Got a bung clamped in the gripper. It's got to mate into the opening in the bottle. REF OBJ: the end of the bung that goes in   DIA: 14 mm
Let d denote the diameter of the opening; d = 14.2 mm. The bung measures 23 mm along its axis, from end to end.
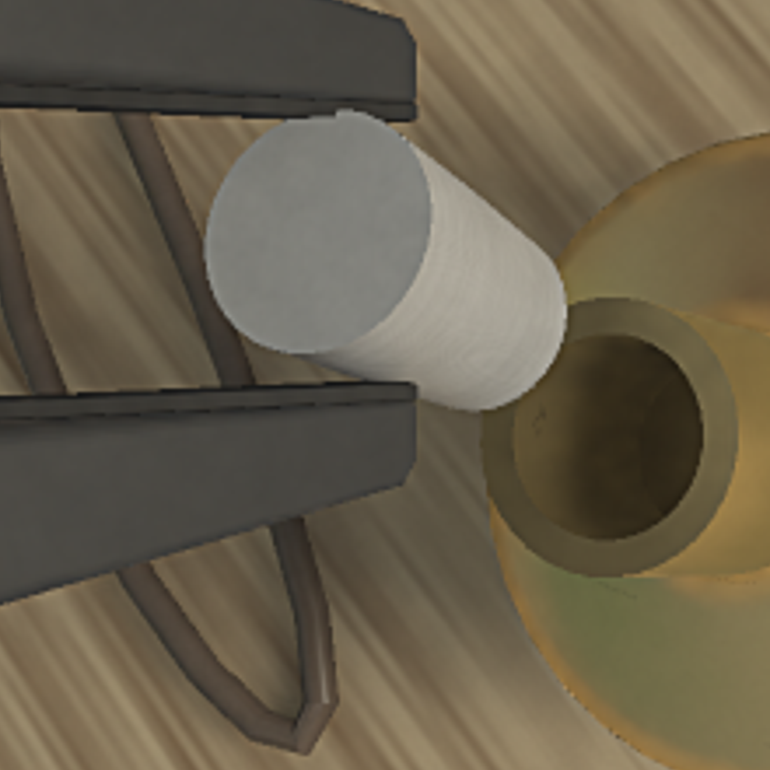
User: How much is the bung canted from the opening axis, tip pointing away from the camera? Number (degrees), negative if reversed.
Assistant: 0

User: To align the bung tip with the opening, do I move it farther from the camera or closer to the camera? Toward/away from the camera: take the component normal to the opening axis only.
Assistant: Closer

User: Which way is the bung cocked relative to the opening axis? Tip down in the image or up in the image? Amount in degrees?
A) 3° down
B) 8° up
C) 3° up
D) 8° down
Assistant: D

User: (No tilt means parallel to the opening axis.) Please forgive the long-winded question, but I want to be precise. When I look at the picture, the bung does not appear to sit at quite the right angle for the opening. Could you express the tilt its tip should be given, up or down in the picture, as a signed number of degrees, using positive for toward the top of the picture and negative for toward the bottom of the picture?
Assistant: +8°
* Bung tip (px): (480, 319)
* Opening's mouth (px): (606, 436)
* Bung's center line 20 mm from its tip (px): (340, 243)
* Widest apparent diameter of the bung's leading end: 186 px
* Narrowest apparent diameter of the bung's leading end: 163 px
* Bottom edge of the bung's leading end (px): (458, 409)
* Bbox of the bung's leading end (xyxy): [396, 230, 566, 410]
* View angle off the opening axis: 23°
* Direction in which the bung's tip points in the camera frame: [0.32, 0.25, 0.91]
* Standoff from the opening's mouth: 6 mm
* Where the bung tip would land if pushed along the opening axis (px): (517, 327)
